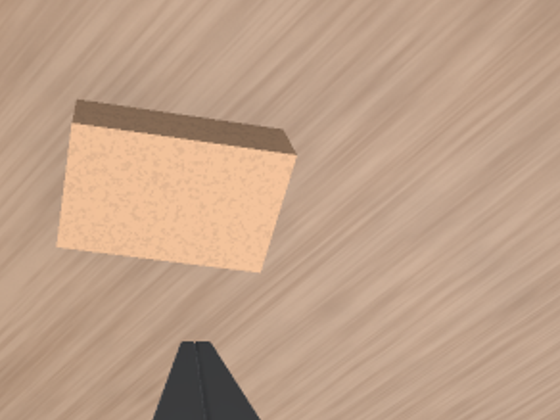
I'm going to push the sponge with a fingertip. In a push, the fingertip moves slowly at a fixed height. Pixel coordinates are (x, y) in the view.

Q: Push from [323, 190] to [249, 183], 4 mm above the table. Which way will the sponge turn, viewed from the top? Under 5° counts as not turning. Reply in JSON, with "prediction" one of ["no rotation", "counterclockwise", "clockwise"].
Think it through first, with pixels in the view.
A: In the view, it goes mostly left.
The center of mass is at [170, 187]. Projected to the push's height, it's at [169, 178].
The push's line passes through the center of mass.
Pushing left, through the center of mass, slides it with almost no turn.
Answer: {"prediction": "no rotation"}
